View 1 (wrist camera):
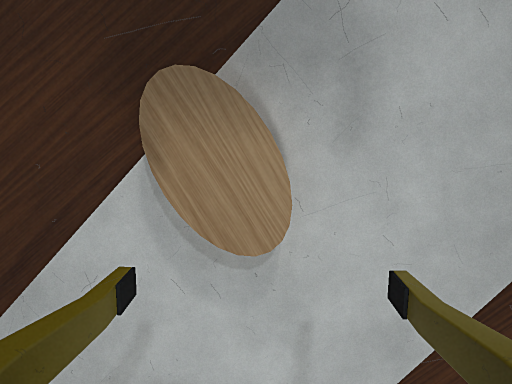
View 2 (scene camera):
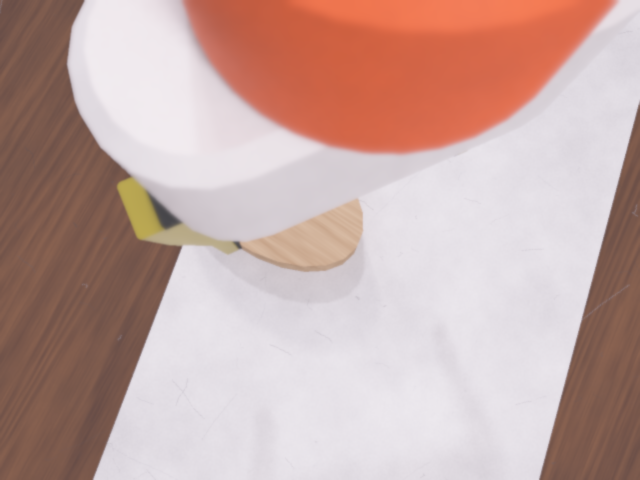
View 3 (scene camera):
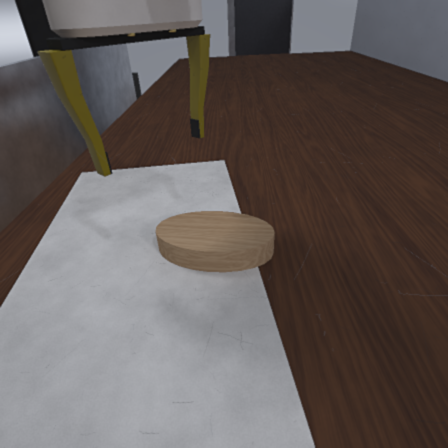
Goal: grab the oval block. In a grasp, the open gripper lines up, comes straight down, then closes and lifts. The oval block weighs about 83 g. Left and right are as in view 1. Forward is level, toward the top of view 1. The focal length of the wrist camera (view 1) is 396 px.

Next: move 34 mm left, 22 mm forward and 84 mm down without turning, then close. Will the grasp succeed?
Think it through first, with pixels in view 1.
Open fingertips: [122, 185] and [282, 187]
Their height above the table: 15 mm
Way in: a finger hits the oval block at [285, 198].
Answer: No.

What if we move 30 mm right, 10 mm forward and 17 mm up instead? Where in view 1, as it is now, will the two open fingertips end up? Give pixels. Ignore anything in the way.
[211, 271] and [502, 275]

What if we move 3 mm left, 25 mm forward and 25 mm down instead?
[144, 201] and [364, 203]
